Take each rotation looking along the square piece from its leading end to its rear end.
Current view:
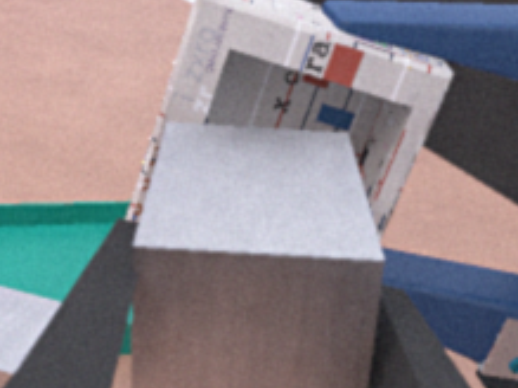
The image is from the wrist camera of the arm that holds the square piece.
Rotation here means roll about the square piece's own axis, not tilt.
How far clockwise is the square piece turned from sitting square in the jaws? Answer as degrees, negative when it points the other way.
12.2
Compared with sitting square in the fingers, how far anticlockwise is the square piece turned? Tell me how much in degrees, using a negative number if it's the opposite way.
-12.2
